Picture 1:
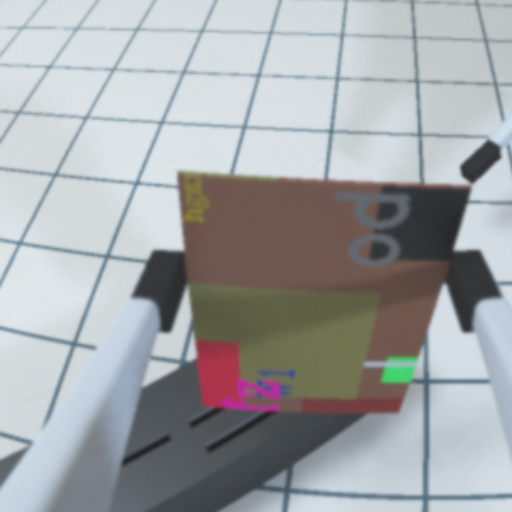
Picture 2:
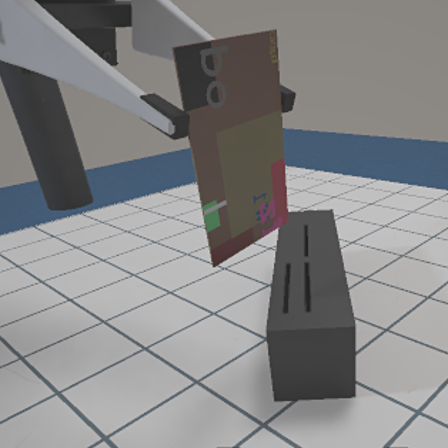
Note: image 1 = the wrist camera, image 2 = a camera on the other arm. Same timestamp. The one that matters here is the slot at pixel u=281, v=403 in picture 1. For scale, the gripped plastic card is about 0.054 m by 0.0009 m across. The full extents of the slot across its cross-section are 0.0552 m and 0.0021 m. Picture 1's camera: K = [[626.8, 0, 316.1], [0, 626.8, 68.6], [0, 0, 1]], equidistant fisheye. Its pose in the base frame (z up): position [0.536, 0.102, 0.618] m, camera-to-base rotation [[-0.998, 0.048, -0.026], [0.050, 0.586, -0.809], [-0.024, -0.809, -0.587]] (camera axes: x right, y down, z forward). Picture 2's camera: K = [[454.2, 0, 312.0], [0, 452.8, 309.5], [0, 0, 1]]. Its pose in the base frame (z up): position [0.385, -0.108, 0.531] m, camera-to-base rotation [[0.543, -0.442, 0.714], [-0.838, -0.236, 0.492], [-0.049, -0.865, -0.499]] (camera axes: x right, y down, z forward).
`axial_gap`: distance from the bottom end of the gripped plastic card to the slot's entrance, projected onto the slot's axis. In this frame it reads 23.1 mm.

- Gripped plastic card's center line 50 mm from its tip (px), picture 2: (241, 137)
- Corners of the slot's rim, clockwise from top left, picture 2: (286, 263), (290, 263), (287, 312), (282, 312)
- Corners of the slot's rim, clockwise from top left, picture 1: (206, 445), (347, 356), (351, 360), (210, 450)
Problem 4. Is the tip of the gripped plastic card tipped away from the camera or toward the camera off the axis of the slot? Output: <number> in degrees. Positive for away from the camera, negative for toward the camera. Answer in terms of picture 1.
-5
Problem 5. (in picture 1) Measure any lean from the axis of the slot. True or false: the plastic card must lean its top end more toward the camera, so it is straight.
True
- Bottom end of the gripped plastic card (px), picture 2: (253, 243)
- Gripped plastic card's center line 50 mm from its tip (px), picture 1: (313, 304)
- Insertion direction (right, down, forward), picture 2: [0.05, 0.87, 0.50]
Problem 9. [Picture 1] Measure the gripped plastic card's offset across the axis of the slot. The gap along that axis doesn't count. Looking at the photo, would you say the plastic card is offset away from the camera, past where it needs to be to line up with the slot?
No
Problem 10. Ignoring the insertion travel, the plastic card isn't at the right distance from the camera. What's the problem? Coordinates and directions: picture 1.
It's too close to the camera.
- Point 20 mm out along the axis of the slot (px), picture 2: (283, 248)
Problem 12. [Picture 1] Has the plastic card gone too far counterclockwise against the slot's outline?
No
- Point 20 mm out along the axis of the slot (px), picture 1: (276, 377)
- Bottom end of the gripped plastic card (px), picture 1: (301, 411)
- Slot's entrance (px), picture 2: (286, 285)
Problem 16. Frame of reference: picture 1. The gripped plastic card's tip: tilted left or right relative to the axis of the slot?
Left
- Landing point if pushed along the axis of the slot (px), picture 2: (258, 285)
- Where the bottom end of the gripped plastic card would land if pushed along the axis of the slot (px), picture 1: (304, 439)
